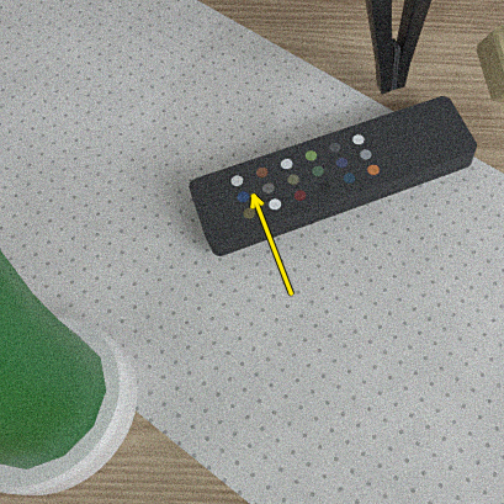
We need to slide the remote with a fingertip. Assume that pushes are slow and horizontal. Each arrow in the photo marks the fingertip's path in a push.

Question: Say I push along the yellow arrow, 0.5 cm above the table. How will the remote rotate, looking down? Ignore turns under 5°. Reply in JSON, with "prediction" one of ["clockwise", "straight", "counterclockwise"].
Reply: {"prediction": "clockwise"}
